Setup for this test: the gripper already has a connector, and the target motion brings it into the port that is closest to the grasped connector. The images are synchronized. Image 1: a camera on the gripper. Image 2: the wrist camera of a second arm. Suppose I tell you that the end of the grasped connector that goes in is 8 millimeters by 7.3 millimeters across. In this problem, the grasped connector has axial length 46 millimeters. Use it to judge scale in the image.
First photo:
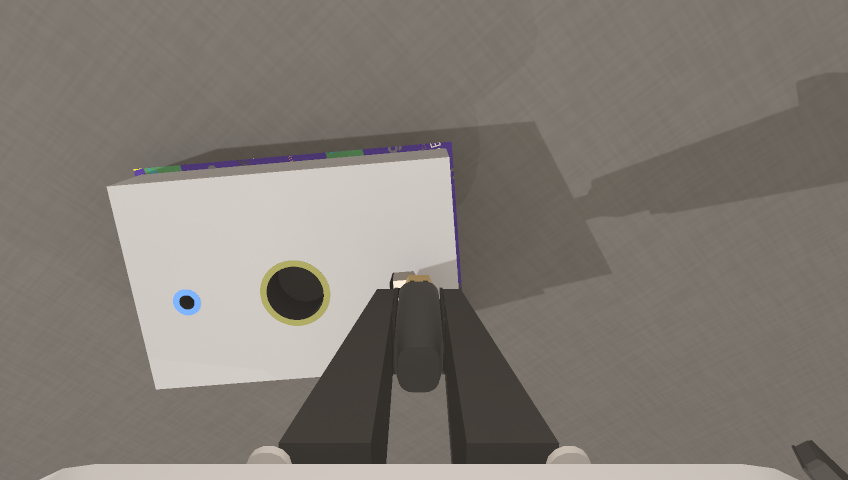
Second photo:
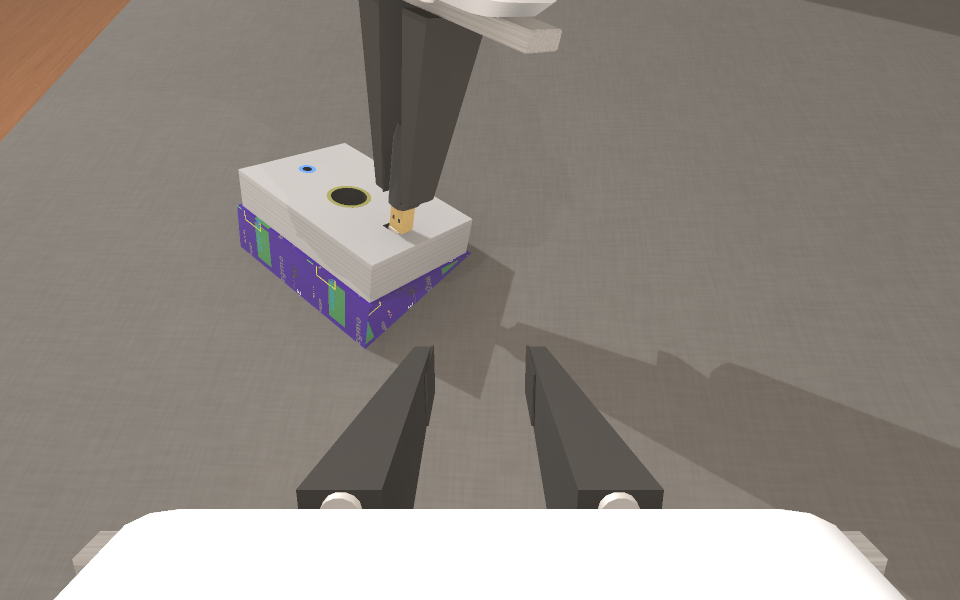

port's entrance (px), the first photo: (404, 284)
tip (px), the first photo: (418, 286)
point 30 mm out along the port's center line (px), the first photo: (401, 330)
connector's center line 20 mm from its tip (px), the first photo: (418, 316)
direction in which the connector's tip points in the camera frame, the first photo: [0.00, -0.28, 0.96]
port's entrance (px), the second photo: (395, 227)
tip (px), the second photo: (401, 228)
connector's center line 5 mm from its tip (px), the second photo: (402, 218)
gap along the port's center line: 1.8 mm
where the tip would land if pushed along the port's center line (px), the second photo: (401, 231)
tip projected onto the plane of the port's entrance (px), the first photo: (418, 284)
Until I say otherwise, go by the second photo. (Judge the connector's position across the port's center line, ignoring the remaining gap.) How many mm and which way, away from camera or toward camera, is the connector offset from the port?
3.0 mm toward the camera.
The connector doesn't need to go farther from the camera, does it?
Yes, it does.
